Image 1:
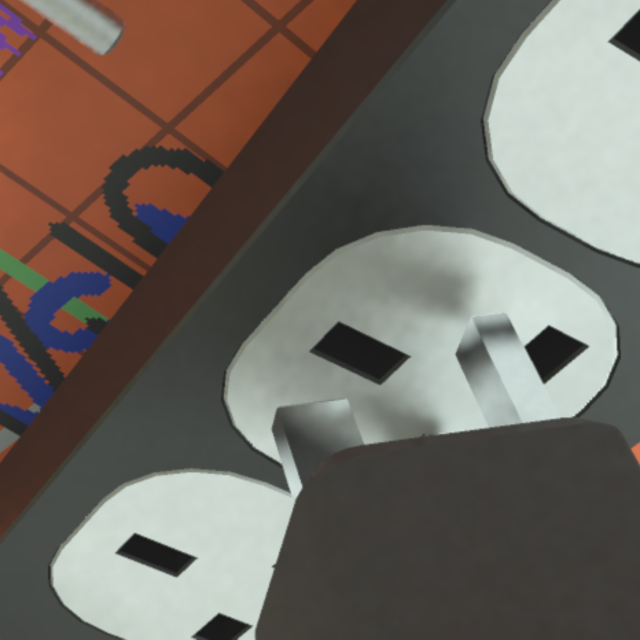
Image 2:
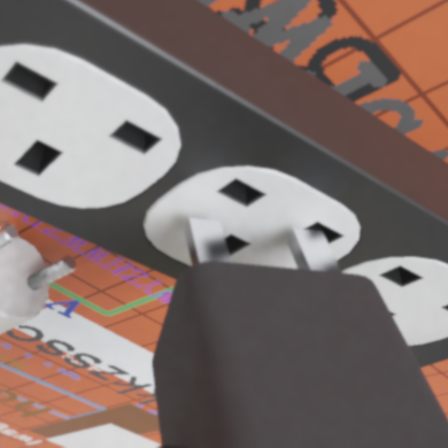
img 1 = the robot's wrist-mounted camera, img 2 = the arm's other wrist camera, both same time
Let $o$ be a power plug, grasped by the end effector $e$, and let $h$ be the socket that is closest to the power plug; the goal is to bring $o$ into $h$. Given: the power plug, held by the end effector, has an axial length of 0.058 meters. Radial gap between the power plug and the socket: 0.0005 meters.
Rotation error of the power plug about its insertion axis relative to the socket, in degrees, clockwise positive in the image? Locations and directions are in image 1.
-24.5
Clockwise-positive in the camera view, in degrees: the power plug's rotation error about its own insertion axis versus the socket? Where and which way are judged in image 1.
-24.5°
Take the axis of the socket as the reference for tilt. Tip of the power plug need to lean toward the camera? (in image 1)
No
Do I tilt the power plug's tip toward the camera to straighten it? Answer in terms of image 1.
No.
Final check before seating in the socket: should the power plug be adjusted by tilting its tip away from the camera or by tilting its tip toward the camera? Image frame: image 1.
It should be adjusted by tilting its tip 9.7° away from the camera.
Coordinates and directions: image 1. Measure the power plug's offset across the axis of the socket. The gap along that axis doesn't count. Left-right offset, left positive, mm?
4.8 mm
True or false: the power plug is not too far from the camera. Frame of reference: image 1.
True
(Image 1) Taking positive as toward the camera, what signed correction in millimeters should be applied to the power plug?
-1.8 mm
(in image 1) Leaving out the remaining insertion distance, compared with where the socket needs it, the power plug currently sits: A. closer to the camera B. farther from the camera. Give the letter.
A
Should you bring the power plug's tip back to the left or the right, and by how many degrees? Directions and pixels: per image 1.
The right, 15.2°
